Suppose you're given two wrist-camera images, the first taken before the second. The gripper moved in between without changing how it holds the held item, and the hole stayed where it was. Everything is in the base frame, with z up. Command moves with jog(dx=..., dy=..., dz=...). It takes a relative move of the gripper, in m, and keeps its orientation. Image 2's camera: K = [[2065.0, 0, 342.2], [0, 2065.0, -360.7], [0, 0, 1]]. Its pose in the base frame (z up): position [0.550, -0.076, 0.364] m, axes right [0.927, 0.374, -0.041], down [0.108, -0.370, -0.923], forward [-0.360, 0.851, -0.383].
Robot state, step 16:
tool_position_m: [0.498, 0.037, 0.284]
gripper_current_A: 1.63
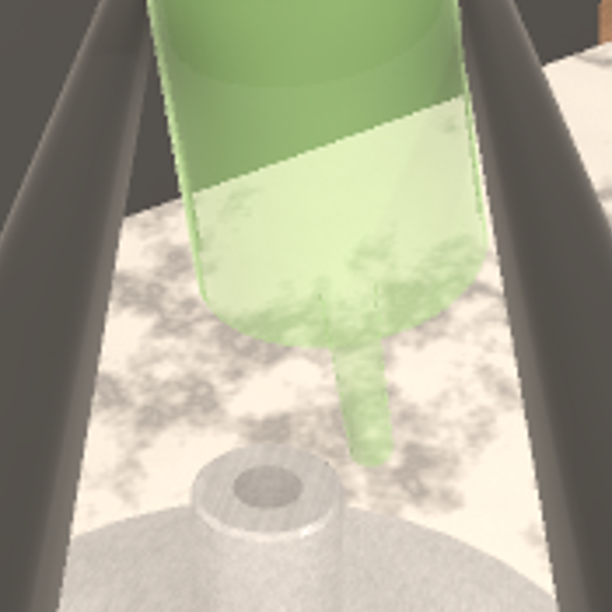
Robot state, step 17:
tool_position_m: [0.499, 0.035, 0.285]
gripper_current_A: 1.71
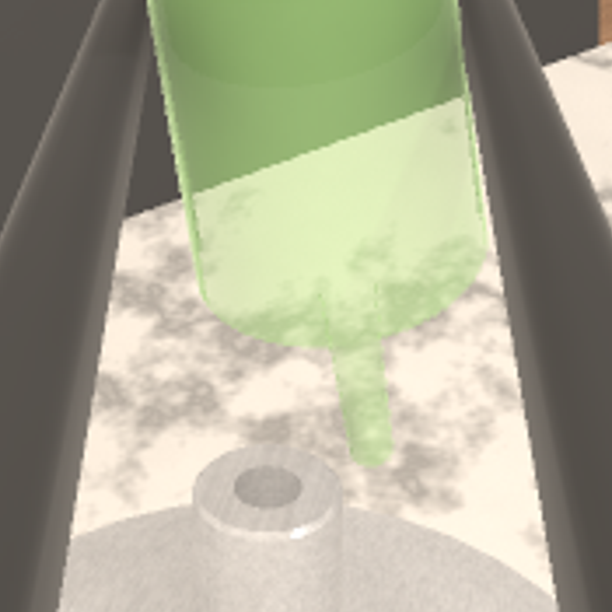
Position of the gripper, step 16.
[0.498, 0.037, 0.284]
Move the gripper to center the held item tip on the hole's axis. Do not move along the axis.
jog(dx=-0.006, dy=-0.005, dz=0.001)
